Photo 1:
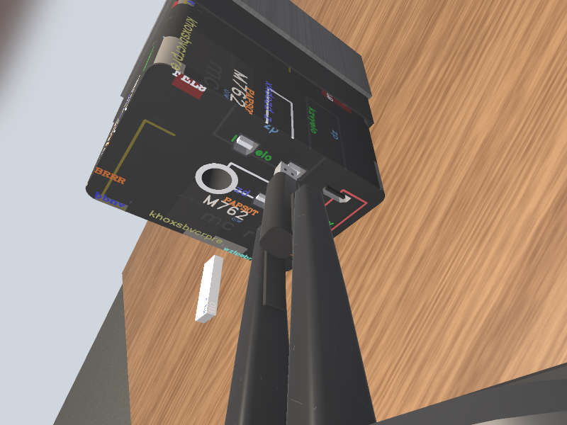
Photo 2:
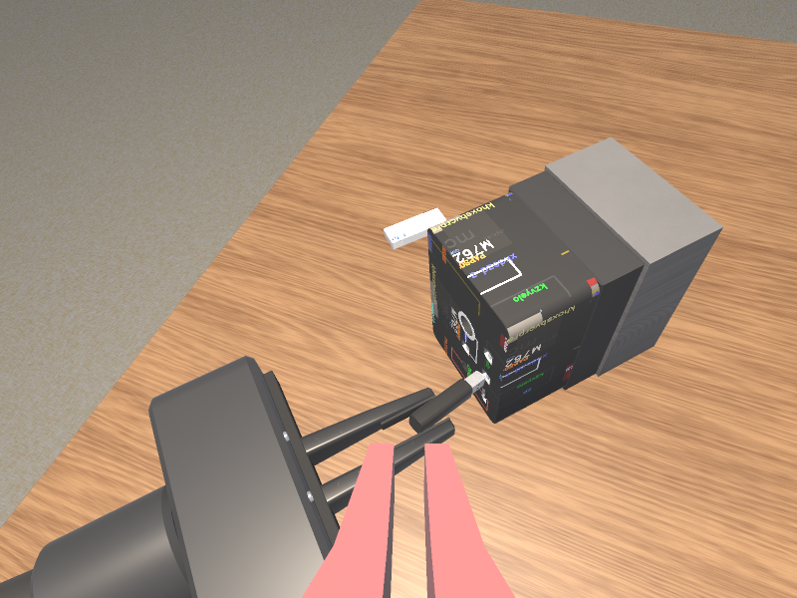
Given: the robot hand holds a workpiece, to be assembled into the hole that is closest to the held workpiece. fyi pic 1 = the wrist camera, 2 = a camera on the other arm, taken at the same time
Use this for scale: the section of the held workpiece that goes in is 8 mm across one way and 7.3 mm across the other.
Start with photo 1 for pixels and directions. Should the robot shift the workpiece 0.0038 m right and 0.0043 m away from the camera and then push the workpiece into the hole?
Not yet. Tilt the workpiece's tail end 18.1° away from the camera, pivoting on its leading end. Then make that move, and push it straight in.
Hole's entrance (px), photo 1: (293, 172)
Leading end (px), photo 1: (284, 172)
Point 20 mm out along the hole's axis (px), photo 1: (294, 206)
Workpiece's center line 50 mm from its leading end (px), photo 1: (279, 240)
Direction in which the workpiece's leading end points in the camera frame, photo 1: [0.03, -0.51, 0.86]
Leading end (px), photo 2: (480, 377)
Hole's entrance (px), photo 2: (486, 376)
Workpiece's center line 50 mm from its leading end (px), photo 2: (416, 423)
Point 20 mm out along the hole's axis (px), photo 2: (457, 391)
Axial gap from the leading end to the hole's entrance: 0.0049 m
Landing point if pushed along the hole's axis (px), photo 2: (487, 373)
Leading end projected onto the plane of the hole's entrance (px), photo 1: (284, 164)

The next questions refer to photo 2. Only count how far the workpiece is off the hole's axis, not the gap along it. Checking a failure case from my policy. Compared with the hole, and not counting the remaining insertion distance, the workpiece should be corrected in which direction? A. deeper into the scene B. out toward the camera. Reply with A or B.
A

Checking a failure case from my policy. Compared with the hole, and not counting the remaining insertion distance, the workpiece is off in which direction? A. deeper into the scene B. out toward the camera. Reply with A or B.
B
